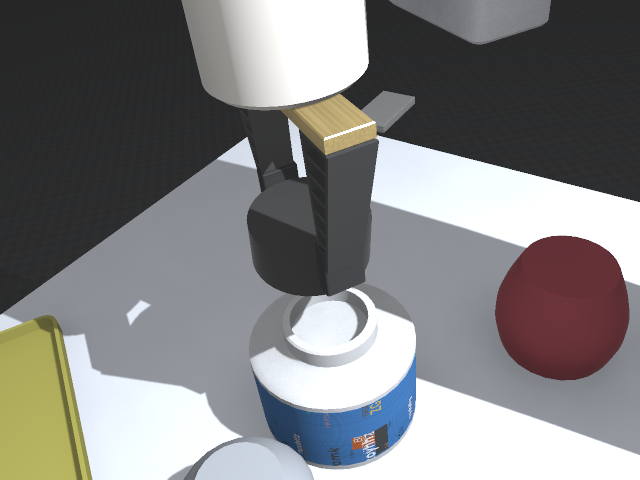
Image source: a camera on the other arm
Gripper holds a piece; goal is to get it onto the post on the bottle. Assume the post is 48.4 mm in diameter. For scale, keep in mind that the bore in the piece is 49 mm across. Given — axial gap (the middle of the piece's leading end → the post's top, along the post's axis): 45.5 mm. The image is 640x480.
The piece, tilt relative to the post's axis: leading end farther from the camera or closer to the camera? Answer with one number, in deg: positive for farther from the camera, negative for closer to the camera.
4
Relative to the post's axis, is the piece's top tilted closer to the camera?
yes
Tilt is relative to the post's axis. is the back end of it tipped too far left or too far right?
right
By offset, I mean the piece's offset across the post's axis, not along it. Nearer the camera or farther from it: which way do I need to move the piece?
Farther from it.
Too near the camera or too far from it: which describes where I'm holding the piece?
Too near the camera.
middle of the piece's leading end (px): (311, 251)
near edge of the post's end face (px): (333, 351)
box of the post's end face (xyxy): [282, 283, 374, 352]
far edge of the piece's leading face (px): (306, 213)
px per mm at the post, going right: 2.0
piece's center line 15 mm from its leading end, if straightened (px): (307, 225)
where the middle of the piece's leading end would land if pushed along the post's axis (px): (321, 320)
